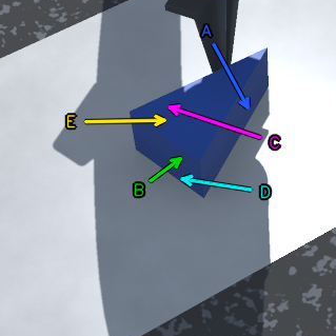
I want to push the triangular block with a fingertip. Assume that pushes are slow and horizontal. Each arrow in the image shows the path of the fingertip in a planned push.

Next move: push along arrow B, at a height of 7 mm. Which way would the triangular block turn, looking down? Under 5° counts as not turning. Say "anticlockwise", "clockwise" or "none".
none
